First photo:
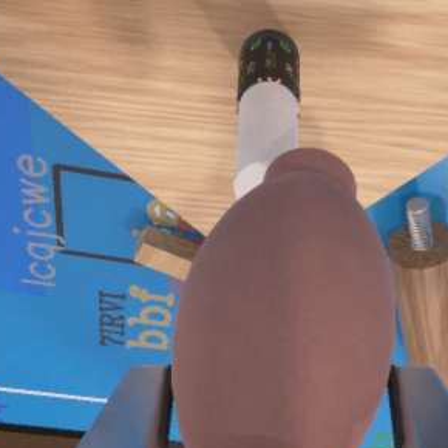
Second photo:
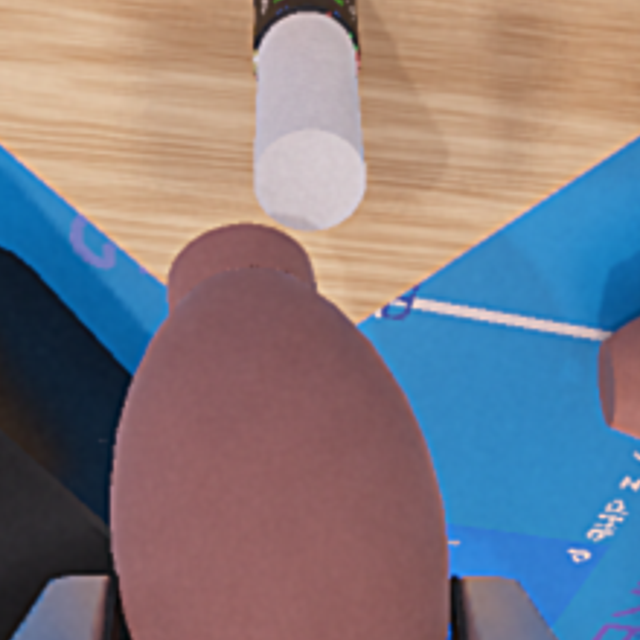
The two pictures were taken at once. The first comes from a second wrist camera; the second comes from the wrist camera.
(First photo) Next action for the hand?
Swing the gripped part's rear end 7° right and 4° to the far side, pivoting on its leading end. Shift the gripped part 9.5 mm left and 8.3 mm to the far side. Then slide it straight on.
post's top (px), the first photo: (266, 188)
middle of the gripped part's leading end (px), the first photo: (309, 189)
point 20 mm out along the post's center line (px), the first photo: (265, 247)
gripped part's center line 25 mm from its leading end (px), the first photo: (296, 264)
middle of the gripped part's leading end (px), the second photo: (240, 283)
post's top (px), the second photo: (309, 182)
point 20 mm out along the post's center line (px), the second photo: (311, 272)
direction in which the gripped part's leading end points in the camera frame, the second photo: [-0.13, -0.82, 0.56]
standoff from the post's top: 11.0 mm
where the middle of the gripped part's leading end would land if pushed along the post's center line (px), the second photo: (242, 235)
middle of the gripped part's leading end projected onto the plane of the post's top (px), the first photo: (308, 158)

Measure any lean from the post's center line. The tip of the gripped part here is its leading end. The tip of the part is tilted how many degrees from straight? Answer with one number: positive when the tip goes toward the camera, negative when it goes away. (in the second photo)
+4°
